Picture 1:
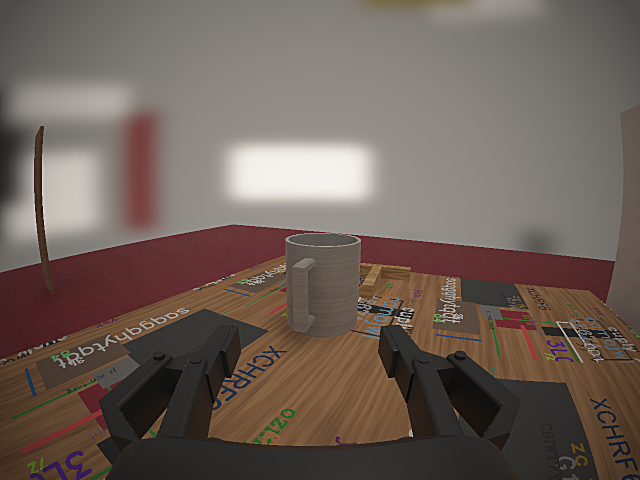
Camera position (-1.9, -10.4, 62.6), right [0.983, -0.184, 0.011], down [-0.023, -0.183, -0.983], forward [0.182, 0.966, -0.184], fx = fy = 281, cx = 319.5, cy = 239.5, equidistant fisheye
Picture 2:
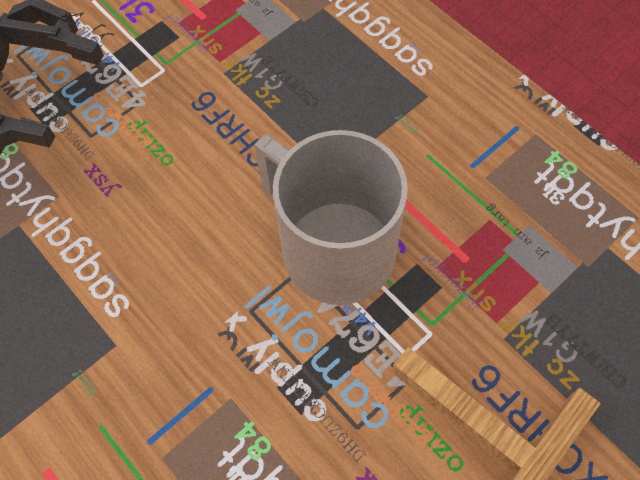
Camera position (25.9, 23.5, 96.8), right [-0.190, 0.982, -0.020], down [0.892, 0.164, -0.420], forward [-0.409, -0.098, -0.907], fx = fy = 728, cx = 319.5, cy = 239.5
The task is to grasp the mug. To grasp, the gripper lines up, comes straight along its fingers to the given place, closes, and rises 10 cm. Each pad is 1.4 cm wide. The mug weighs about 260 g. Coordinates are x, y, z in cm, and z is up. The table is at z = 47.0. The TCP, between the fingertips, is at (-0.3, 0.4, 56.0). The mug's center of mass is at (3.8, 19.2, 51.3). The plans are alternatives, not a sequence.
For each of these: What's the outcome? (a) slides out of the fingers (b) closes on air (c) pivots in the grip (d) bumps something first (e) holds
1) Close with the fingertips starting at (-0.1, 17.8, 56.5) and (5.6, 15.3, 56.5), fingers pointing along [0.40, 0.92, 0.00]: a
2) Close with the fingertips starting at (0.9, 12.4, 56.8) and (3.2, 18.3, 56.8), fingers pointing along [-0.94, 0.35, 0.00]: d
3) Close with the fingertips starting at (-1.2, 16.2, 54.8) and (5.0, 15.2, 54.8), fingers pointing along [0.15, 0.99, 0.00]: e
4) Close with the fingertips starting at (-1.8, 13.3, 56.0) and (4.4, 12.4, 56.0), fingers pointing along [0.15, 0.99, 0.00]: b
